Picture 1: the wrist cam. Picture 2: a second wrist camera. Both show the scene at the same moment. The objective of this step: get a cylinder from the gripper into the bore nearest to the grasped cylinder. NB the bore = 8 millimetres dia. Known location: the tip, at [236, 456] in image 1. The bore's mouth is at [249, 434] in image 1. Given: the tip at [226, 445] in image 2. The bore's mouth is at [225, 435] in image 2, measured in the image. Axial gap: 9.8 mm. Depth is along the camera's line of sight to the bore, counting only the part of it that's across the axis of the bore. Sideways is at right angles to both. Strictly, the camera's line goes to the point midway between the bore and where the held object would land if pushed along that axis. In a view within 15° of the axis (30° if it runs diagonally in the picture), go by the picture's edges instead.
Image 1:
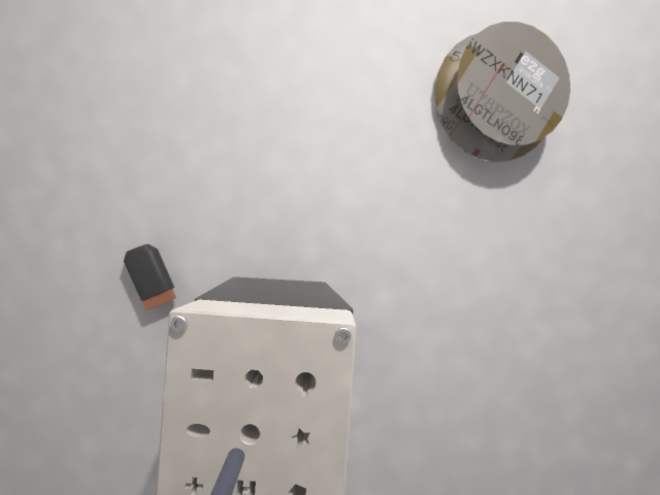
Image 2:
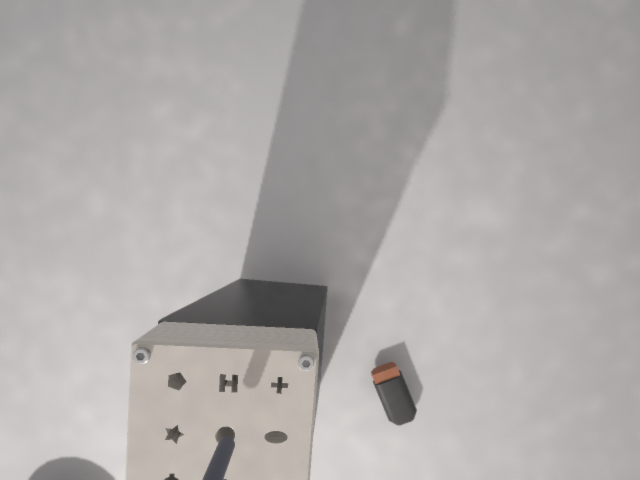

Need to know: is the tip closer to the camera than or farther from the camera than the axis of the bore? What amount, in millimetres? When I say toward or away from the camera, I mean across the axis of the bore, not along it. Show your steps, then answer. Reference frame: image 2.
Image 2: tip at [226, 445], bore at [225, 435]
Image 1: tip at [236, 456], bore at [249, 434]
Let g be the gap along the axis, d the offset away from image 2's camera, and s the offset to the right in image 2
s ≈ 1.7 mm
In image 2 it looks 2.8 mm out along the axis: 0.59 g + 0.8 d - 0.01 s = 2.8
In image 1 it looks 8.5 mm out along the axis: 0.53 g - 0.84 d + 0.06 s = 8.5
Solving: g = 9.9 mm, d = -3.8 mm
Answer: closer, 3.8 mm
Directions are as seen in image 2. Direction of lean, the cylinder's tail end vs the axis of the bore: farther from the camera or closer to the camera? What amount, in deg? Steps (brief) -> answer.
If it were straight, the cylinder would be seen about 37° from end-on
It's seen about 37° from end-on
Its tail end leans 37 - 37 = 0°
Answer: 0°
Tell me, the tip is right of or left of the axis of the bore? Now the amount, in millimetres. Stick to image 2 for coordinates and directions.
right, 1.7 mm
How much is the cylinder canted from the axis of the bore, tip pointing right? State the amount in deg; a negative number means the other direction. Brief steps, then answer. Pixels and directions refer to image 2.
Tip at [226, 445]
10 mm back along its center line: [219, 463]
If it were straight, that would be at [220, 464]
The difference has a component of 1.1 px left
At about 2.74 px/mm, that's 1.1 / 2.74 = 0.4 mm
Its tail end leans asin(0.4 / 10) = 2° that way, so its tip points right
Answer: 2
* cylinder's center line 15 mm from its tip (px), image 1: [224, 486]
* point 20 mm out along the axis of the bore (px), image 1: [235, 466]
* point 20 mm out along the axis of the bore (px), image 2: [212, 472]
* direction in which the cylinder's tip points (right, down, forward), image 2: [-0.03, -0.02, 1.00]
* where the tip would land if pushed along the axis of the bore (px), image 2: [232, 428]
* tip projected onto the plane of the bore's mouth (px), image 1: [243, 441]
